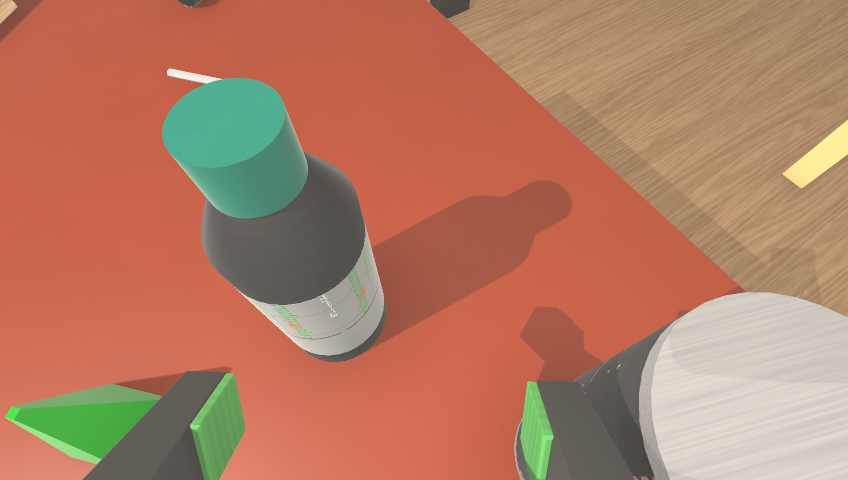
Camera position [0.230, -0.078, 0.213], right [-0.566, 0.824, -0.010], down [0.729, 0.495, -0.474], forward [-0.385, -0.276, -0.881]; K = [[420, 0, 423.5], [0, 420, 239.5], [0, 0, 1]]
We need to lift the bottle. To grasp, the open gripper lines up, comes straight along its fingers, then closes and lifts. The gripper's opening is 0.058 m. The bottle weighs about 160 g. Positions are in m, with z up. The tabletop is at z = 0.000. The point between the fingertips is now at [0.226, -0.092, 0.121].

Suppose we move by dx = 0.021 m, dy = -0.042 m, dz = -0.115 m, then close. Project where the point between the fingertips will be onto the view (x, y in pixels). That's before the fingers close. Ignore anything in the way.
[305, 421]

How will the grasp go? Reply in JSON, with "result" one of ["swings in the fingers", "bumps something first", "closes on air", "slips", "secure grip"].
{"result": "closes on air"}

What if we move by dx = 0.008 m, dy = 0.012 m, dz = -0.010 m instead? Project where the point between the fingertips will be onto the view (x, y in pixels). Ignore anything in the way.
[411, 479]
